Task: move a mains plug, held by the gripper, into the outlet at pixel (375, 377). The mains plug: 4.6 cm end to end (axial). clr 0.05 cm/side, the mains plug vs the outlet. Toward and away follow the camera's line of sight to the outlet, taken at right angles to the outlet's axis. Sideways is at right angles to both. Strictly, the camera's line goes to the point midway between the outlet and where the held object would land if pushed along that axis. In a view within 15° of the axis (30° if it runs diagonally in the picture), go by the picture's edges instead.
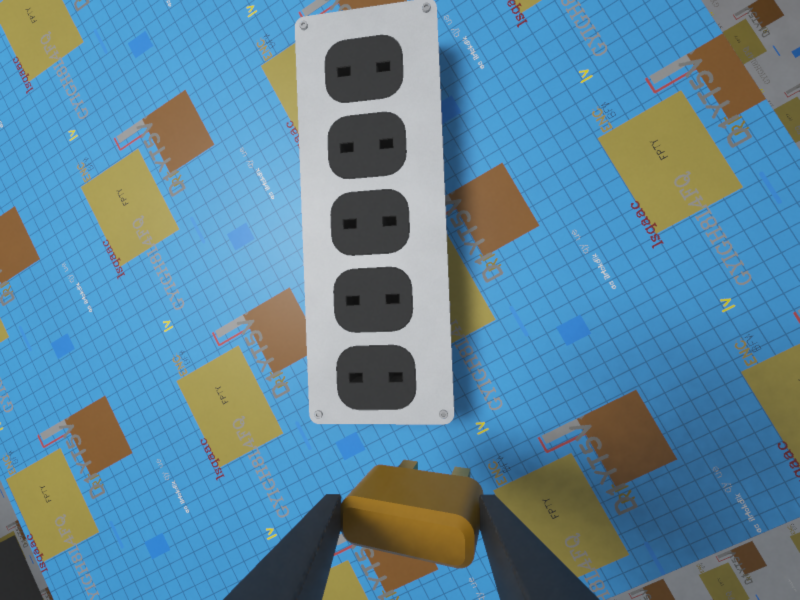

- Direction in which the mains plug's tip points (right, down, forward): [0.32, 0.00, 0.95]

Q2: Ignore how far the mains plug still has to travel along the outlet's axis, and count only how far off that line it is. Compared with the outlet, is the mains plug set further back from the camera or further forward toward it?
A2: Further back

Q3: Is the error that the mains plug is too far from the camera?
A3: Yes
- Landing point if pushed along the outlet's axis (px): (438, 432)

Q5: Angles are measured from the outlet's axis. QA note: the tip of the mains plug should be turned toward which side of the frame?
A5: Left

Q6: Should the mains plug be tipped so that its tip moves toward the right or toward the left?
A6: Its tip should move toward the left.

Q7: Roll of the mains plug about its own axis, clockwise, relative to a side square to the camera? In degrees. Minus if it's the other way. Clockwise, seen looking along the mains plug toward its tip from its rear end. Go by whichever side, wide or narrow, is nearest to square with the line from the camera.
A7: -27

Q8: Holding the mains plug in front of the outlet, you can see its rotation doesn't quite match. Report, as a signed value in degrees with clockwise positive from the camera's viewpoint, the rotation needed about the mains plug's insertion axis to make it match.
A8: -2 degrees

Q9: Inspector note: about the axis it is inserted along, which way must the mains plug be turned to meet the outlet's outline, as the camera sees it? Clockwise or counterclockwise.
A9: counterclockwise
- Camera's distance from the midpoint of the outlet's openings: 20.4 cm

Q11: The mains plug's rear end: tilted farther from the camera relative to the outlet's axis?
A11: Yes

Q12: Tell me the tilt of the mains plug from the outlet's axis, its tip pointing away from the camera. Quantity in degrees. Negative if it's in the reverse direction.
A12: -5
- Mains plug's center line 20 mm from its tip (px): (423, 491)
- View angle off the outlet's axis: 16 deg
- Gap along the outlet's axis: 41.8 mm
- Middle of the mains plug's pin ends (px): (436, 468)
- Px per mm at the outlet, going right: 1.8
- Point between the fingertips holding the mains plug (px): (410, 510)
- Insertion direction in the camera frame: [0.13, 0.01, 0.99]
